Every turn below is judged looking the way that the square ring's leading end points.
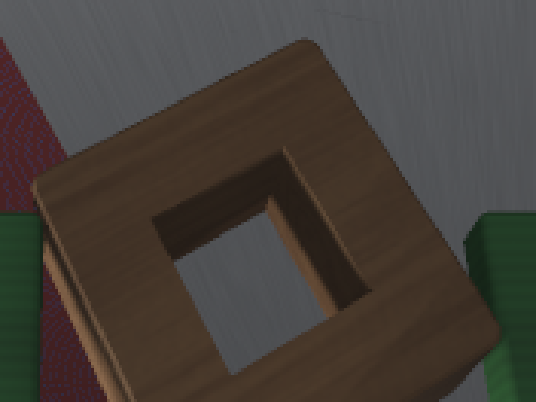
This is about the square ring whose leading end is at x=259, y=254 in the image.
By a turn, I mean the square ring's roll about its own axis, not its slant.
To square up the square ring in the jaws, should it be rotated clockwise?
no

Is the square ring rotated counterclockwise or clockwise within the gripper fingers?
clockwise
